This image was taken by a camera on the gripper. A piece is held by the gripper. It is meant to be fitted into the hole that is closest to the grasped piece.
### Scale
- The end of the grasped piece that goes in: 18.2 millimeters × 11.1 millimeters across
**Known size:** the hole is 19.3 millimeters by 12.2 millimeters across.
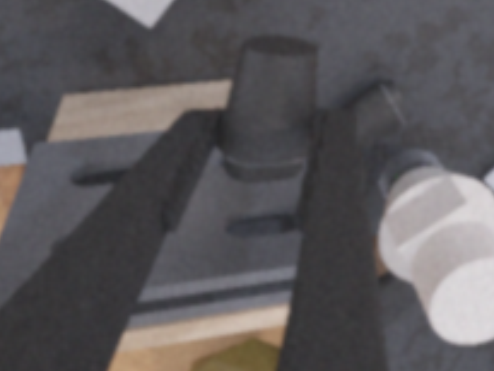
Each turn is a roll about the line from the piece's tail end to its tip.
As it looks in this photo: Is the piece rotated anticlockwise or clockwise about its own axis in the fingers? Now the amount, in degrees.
anticlockwise, 30 deg
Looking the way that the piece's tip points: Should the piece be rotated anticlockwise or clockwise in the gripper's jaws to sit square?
clockwise
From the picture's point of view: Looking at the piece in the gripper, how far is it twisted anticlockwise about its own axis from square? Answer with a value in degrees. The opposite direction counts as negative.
30
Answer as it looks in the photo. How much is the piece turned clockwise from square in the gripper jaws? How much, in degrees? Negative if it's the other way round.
-30
